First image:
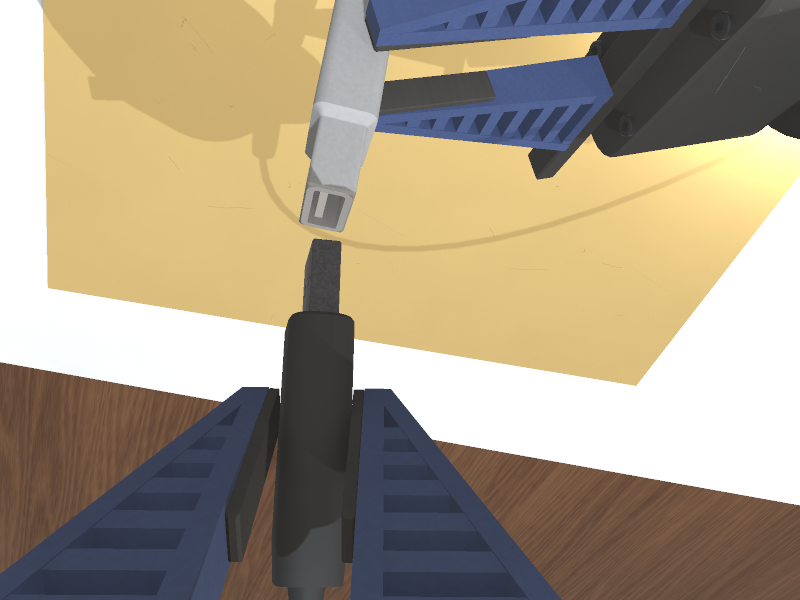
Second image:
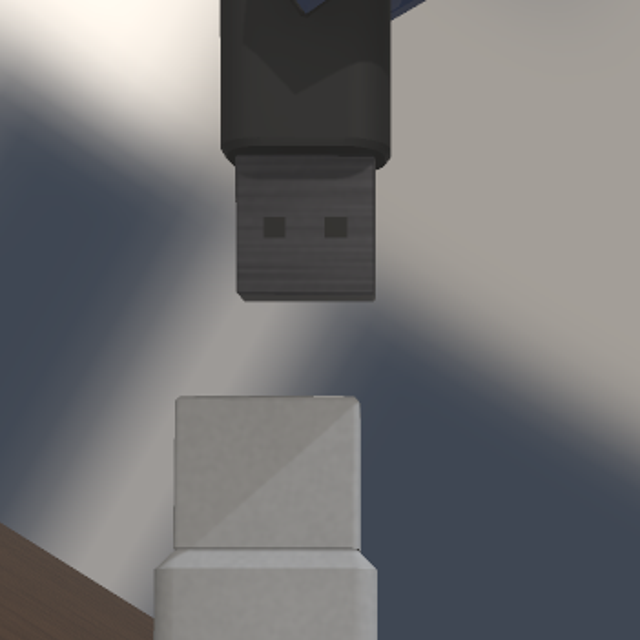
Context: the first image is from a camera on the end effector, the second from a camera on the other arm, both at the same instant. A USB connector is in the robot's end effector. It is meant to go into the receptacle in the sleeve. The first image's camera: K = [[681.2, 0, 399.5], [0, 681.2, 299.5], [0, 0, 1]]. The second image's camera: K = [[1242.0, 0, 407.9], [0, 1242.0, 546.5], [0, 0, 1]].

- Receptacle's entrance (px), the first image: (325, 210)
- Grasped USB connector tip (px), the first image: (322, 253)
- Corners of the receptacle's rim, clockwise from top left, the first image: (314, 189), (345, 197), (335, 228), (307, 222)
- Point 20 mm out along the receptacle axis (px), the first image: (304, 320)
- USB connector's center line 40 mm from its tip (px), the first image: (310, 511)
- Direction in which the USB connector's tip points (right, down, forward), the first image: [0.01, -0.95, 0.32]
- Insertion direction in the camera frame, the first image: [0.13, -0.93, 0.35]
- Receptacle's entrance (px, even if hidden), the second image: (271, 404)
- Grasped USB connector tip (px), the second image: (307, 298)
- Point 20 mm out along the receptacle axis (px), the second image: (272, 182)
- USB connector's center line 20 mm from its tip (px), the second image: (306, 66)
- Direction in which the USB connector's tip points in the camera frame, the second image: [0.00, 1.00, 0.05]
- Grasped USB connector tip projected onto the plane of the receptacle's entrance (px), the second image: (306, 402)
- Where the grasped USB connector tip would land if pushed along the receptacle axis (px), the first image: (332, 203)
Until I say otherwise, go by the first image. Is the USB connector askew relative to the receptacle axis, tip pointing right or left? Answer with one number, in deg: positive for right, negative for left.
-7
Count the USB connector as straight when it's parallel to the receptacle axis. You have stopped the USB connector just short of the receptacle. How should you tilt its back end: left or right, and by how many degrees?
Left, 7°
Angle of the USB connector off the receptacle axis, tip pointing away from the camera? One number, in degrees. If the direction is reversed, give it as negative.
0
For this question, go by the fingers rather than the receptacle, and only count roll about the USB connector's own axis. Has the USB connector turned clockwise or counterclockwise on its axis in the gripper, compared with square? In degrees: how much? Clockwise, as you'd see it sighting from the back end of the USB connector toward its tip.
Clockwise, 12°
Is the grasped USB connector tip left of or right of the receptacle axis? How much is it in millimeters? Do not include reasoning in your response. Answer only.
Right, 1 mm
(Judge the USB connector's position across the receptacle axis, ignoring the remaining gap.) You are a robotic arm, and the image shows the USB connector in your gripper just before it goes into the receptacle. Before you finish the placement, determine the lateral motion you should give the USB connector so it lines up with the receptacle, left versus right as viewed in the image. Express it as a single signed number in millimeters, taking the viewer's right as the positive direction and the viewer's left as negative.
-1 mm
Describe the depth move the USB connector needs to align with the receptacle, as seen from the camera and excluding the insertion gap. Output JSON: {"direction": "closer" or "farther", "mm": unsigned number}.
{"direction": "farther", "mm": 3}
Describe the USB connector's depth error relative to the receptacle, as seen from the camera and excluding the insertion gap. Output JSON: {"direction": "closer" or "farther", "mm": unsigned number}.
{"direction": "closer", "mm": 3}
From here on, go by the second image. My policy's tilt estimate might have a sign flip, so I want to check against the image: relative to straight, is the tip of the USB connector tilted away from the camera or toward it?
The tip is tilted away from the camera.
